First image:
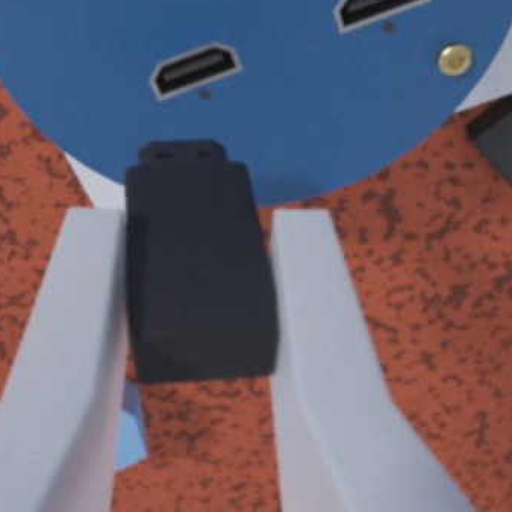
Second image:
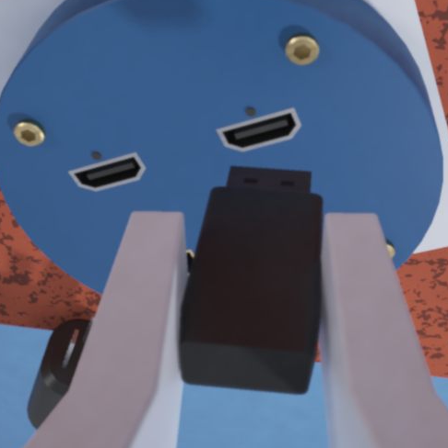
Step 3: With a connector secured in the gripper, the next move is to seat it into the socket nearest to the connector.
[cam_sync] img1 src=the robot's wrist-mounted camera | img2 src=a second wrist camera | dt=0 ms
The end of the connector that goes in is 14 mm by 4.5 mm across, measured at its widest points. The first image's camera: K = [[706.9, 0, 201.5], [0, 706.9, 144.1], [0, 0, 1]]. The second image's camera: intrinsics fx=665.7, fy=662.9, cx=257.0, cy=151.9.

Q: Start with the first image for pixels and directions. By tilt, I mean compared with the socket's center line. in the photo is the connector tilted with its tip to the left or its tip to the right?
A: left
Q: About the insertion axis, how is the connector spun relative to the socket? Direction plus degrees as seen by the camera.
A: CW 22°
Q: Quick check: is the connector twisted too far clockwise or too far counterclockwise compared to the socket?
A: clockwise
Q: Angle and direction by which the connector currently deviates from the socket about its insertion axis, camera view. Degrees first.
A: 22° clockwise
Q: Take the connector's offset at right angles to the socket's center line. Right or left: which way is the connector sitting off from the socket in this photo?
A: left
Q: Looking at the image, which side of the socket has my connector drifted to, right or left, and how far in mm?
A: Left, 2.8 mm
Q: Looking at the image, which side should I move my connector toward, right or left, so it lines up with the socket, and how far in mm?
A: Right, 2.8 mm
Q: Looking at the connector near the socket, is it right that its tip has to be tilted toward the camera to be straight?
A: No
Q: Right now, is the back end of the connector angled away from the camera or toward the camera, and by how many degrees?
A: Away from the camera, 6 degrees
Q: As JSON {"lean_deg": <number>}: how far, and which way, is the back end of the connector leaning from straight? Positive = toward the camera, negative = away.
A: {"lean_deg": -6}
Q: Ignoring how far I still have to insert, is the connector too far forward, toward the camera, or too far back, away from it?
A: It's too far back.
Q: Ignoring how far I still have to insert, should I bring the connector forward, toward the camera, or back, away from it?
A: I should bring it forward.
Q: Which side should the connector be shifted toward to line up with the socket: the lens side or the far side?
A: the lens side
